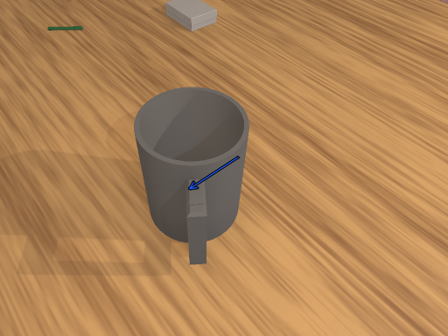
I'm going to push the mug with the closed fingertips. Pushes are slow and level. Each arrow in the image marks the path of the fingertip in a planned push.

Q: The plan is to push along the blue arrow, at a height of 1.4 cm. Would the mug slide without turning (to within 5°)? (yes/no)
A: no
